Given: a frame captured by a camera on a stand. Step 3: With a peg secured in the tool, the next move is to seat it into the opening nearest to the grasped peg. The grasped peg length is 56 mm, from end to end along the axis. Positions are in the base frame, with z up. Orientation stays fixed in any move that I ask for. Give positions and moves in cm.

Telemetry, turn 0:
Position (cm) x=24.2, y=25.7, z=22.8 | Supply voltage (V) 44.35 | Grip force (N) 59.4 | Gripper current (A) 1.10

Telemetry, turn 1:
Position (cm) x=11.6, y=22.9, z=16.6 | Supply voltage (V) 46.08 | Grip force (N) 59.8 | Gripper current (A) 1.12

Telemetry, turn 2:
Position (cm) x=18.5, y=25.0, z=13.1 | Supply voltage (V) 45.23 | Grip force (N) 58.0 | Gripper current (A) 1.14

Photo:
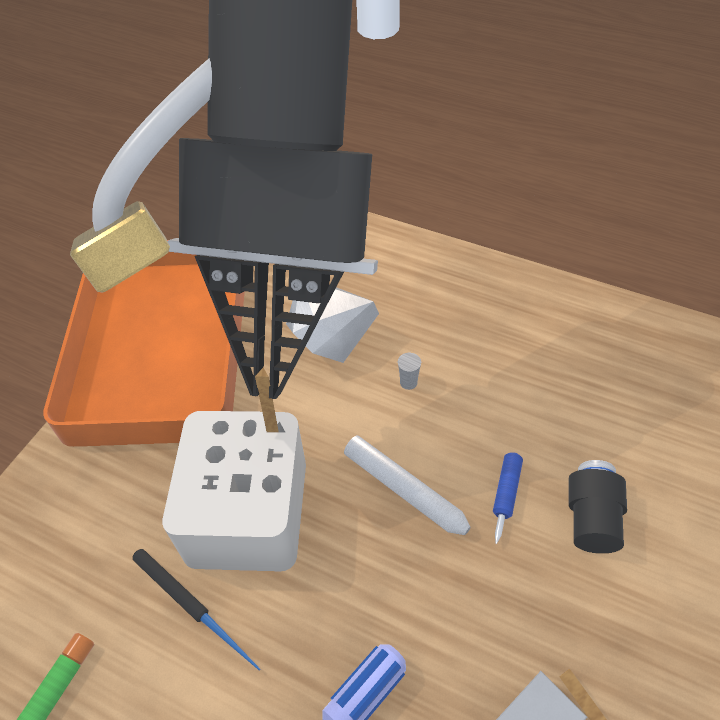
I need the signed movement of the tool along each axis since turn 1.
x=6.9, y=2.1, z=-3.5

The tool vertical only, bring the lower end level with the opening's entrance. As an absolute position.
x=18.5, y=25.0, z=12.6

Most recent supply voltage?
45.23 V

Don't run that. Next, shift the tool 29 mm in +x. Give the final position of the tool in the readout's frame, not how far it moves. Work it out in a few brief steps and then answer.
Now at x=18.5, y=25.0, z=13.1
Move by x=2.9, y=0.0, z=0.0
x: 18.5 + 2.9 = 21.4
y: 25.0 + 0.0 = 25.0
z: 13.1 + 0.0 = 13.1
Answer: x=21.4, y=25.0, z=13.1
